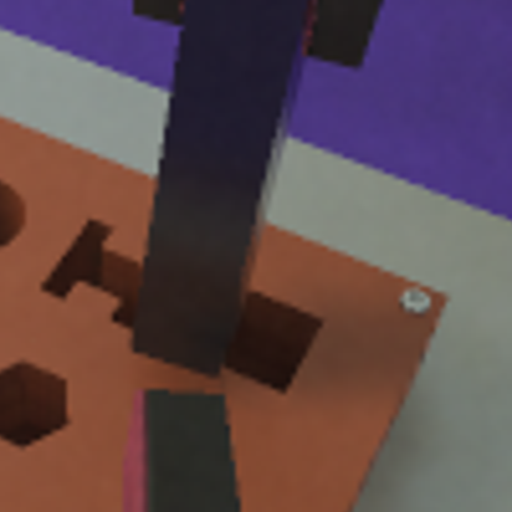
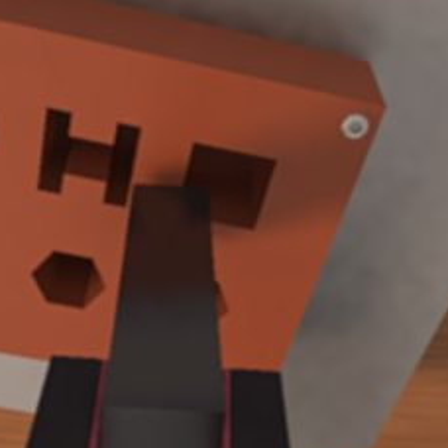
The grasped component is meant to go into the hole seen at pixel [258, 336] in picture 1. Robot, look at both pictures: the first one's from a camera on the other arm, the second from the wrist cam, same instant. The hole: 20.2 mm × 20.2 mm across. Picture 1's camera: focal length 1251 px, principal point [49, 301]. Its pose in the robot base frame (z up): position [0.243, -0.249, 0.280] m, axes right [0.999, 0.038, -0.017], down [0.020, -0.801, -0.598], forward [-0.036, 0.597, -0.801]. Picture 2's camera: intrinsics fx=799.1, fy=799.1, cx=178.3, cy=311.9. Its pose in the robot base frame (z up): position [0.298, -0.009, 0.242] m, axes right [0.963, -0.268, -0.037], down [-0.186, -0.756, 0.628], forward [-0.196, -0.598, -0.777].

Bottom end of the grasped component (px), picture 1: [186, 333]
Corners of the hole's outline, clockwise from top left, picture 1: [233, 281], [324, 320], [284, 394], [190, 352]
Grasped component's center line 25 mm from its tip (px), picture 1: [205, 240]
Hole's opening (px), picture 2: [224, 188]
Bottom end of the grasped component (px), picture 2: [168, 220]
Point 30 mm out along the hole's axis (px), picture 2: [225, 260]
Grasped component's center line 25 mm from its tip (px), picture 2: [166, 267]
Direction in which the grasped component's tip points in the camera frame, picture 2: [0.00, -0.51, 0.86]
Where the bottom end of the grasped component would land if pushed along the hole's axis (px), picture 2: [169, 210]
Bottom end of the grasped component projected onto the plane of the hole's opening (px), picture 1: [184, 346]
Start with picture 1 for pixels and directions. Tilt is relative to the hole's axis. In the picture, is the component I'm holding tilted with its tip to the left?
Yes
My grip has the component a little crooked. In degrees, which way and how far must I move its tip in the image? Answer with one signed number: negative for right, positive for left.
-3°
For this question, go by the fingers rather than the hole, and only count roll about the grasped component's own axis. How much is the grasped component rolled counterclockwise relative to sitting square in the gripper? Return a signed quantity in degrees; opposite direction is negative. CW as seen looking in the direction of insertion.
0
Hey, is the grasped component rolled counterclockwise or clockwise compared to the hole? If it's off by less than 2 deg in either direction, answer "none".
Counterclockwise
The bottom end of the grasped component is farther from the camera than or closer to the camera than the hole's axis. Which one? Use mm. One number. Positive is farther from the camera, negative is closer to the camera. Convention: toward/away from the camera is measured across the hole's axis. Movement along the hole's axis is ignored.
-5.3
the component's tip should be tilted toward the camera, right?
no
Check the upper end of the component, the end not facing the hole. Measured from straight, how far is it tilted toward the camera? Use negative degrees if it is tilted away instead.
-8°
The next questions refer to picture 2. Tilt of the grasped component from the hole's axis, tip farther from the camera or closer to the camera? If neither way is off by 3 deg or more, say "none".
Farther
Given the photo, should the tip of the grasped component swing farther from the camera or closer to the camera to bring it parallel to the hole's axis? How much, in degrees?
9 deg closer
